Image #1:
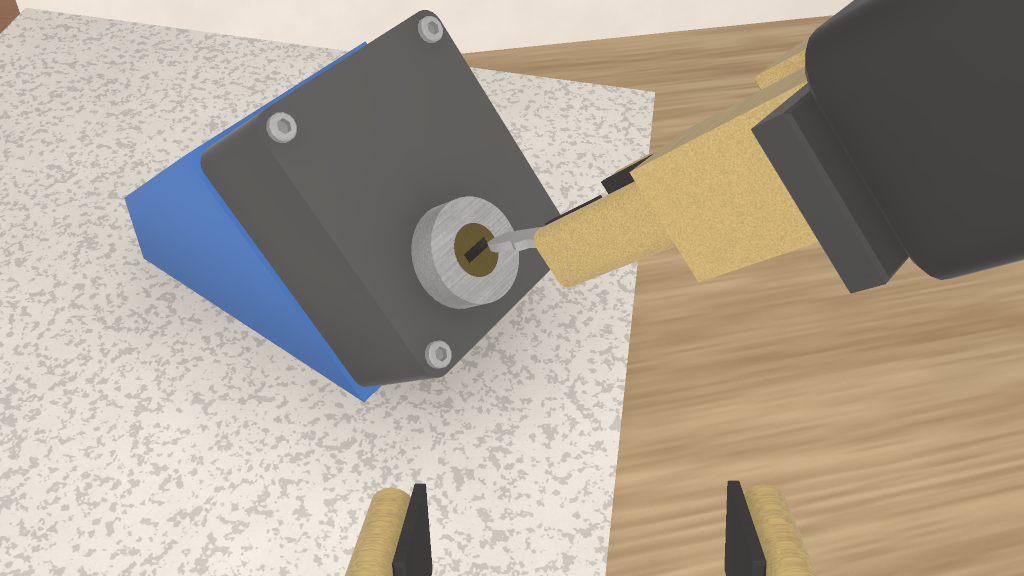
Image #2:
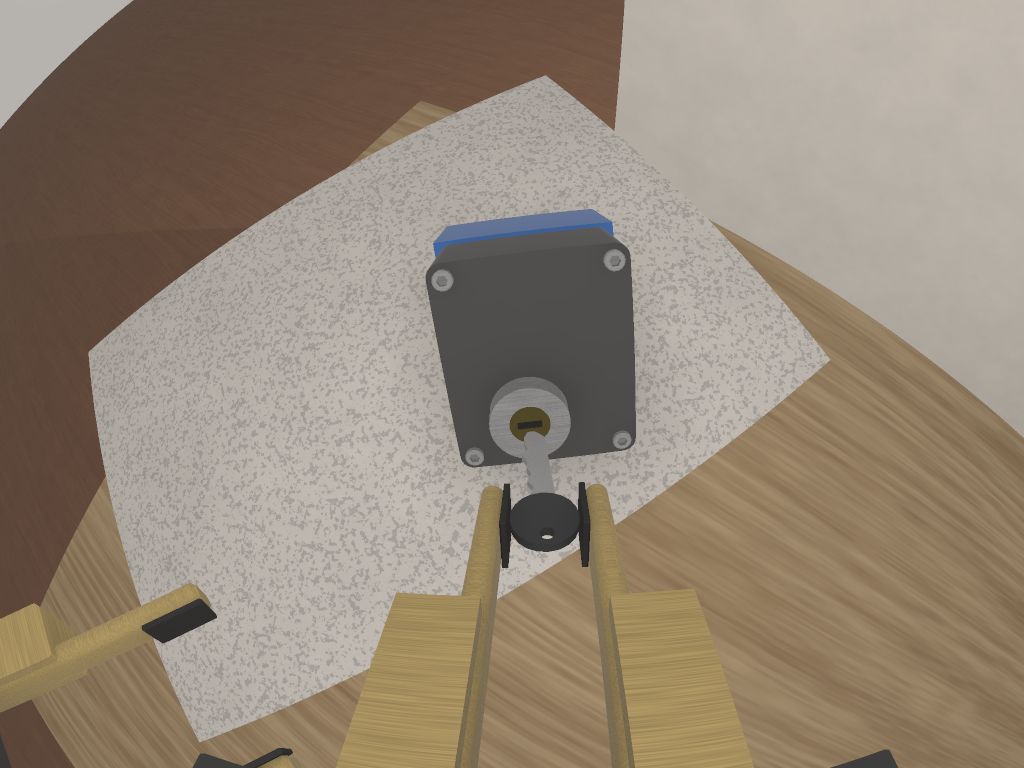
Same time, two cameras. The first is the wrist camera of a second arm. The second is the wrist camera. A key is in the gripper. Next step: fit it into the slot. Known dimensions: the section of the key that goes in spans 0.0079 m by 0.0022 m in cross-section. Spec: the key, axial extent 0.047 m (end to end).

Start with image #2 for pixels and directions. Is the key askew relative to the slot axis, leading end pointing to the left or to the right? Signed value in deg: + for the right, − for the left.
-2.8
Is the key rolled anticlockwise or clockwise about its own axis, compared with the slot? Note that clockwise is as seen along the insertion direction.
Clockwise
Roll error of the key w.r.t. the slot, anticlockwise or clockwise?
Clockwise
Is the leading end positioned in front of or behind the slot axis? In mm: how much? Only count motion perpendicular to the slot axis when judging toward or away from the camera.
In front, 0.1 mm
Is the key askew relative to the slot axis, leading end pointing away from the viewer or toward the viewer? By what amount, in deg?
Toward, 7.3°
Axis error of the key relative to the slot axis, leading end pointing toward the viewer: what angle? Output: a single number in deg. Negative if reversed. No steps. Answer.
+7.3
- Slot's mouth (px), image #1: (476, 249)
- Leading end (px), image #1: (491, 244)
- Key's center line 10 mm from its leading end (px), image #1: (520, 240)
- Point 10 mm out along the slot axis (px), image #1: (500, 242)
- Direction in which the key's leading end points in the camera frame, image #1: [-0.71, 0.07, 0.70]
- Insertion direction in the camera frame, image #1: [-0.62, 0.15, 0.77]
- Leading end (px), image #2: (531, 434)
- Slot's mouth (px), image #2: (530, 424)
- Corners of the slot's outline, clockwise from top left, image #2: (517, 422), (541, 420), (542, 426), (518, 429)
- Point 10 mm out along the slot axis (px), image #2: (531, 440)
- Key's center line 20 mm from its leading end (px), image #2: (537, 476)
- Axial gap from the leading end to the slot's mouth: 6.3 mm
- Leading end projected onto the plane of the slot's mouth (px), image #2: (530, 424)
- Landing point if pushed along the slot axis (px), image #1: (476, 249)
